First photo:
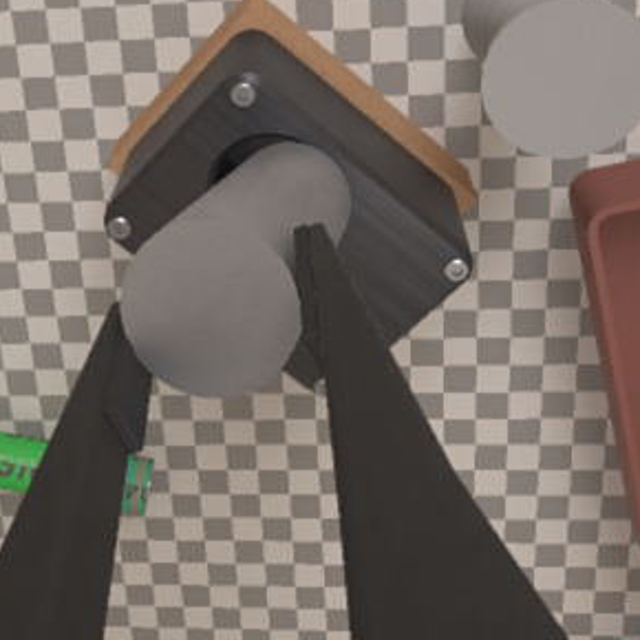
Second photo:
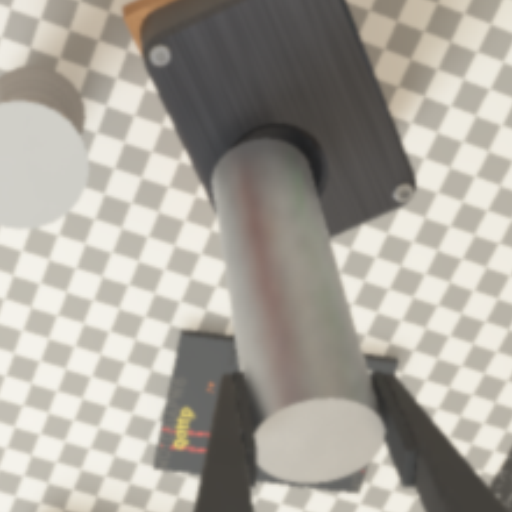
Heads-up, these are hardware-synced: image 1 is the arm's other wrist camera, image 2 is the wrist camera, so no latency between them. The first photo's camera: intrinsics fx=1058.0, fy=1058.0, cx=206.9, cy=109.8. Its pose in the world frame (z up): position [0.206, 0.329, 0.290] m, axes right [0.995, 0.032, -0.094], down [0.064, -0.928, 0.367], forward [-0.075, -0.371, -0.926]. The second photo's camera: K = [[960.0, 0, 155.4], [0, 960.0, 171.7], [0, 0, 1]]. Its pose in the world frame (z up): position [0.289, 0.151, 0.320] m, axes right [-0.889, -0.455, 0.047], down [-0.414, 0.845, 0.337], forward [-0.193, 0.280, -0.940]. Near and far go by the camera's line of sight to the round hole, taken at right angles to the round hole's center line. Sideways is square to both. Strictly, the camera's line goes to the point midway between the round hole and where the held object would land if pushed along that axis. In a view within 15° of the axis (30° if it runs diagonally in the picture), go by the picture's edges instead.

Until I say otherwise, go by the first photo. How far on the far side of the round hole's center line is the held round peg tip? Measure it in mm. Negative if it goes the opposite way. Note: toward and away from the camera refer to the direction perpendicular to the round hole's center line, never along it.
-1.4

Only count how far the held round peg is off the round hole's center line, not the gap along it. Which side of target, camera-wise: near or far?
Near.

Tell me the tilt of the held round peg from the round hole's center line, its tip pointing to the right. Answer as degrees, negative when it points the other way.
8

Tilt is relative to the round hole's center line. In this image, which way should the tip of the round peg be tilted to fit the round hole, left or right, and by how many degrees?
Left, 8 degrees

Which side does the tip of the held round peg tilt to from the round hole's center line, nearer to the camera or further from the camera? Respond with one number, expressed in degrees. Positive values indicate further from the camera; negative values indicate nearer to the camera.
15

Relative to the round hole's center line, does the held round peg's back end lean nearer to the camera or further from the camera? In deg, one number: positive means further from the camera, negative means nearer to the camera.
-15
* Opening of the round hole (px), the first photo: (270, 193)
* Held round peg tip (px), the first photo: (290, 201)
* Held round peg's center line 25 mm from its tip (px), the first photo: (274, 222)
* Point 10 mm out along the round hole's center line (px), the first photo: (268, 211)
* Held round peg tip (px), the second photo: (261, 179)
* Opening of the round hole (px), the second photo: (275, 174)
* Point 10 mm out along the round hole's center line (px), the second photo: (280, 186)
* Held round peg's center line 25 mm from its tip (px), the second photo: (273, 236)
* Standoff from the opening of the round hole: 6.6 mm
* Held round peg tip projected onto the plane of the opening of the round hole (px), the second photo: (257, 171)
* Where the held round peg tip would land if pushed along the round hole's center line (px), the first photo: (291, 189)

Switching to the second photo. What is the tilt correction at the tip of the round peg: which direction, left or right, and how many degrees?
Left, 7°

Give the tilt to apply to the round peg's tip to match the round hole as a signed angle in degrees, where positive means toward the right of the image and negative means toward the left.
-7°
